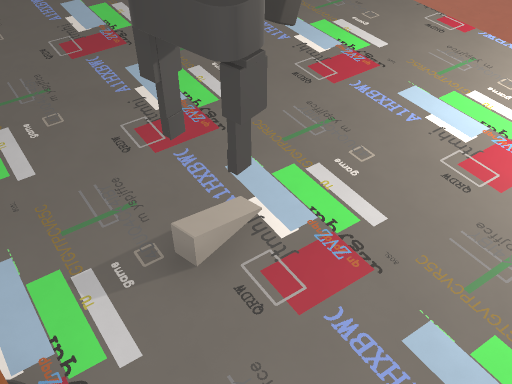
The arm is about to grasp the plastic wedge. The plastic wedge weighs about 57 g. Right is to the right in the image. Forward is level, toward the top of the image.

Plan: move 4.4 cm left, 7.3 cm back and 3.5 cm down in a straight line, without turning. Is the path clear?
Yes
